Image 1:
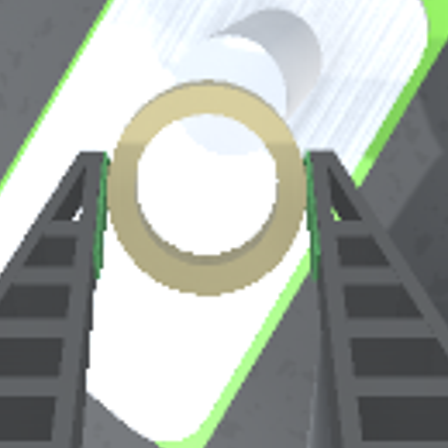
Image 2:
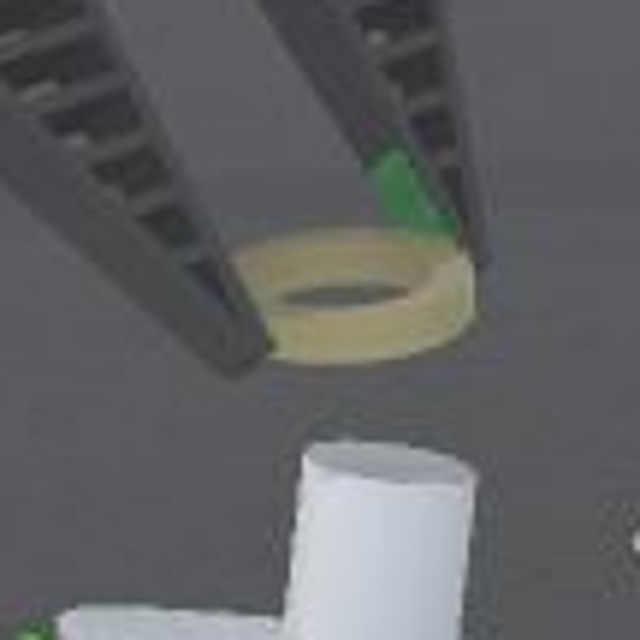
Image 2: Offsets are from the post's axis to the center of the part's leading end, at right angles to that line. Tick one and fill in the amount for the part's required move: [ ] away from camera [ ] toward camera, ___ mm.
Toward camera, 5.8 mm

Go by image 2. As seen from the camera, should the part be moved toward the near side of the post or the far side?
near

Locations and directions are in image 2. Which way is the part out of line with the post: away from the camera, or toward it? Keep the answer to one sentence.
It is out of line away from the camera.

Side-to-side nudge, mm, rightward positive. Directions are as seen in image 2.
5.9 mm

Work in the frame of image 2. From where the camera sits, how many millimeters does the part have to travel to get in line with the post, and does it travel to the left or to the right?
5.9 mm, to the right

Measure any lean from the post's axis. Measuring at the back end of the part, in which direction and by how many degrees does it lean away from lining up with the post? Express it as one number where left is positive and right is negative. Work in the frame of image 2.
+10°

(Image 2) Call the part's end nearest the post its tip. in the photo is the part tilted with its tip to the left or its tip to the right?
right

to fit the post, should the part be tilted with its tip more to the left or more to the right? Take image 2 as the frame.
left

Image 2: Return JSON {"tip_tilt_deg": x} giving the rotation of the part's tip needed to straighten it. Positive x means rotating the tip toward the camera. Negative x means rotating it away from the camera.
{"tip_tilt_deg": 11}

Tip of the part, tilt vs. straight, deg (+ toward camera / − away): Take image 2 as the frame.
-11°

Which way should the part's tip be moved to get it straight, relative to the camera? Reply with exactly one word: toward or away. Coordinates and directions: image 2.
toward
